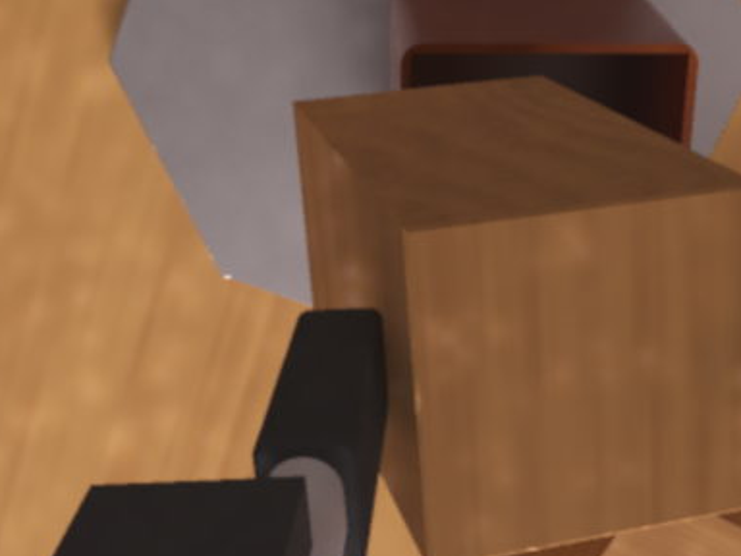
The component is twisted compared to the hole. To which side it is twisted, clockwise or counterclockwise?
Counterclockwise

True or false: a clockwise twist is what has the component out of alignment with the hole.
False

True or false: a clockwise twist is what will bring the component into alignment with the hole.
True

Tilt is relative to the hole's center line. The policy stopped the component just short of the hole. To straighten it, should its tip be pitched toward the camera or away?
Its tip should be pitched toward the camera.

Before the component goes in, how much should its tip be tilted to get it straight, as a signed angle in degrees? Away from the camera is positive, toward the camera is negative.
-4°

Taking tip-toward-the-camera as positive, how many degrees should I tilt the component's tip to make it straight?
4 degrees

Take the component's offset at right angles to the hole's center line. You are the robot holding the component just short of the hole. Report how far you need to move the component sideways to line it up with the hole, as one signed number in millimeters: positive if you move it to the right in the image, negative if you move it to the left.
+18.9 mm

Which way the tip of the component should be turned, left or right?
It should be turned to the right.

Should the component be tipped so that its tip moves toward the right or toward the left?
Its tip should move toward the right.

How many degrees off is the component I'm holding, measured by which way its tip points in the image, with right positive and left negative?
-12°
